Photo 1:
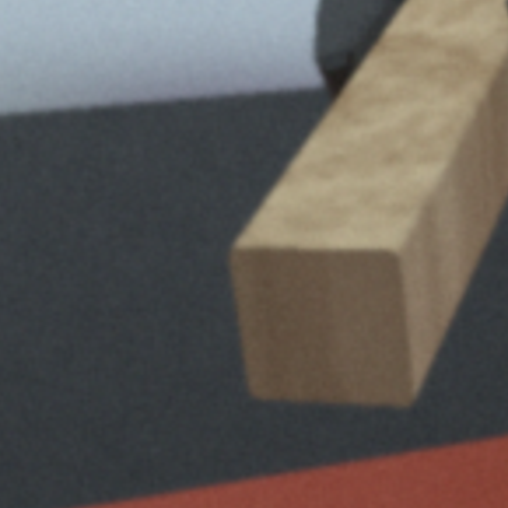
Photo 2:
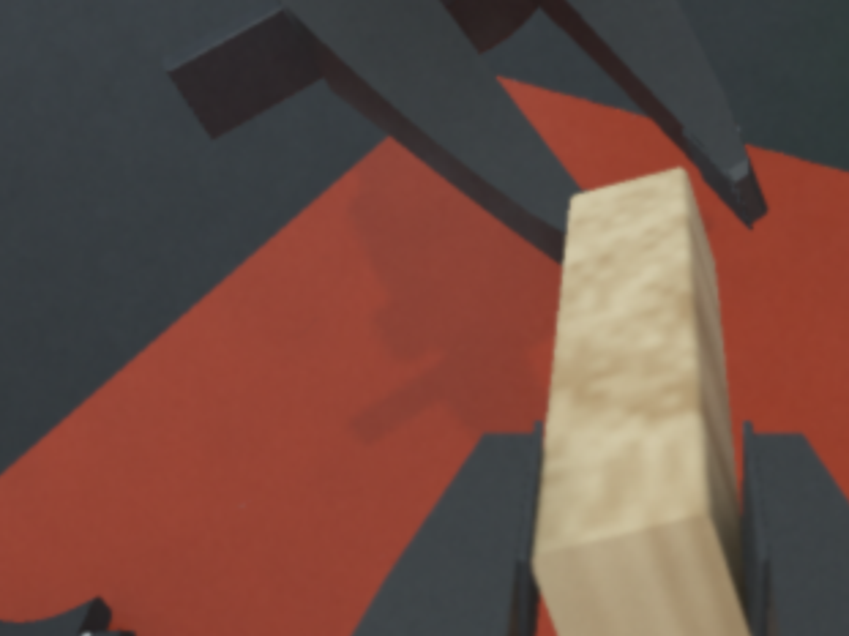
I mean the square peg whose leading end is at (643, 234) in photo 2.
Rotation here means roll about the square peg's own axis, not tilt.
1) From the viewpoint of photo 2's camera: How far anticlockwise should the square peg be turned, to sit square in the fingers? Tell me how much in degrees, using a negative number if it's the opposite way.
-16
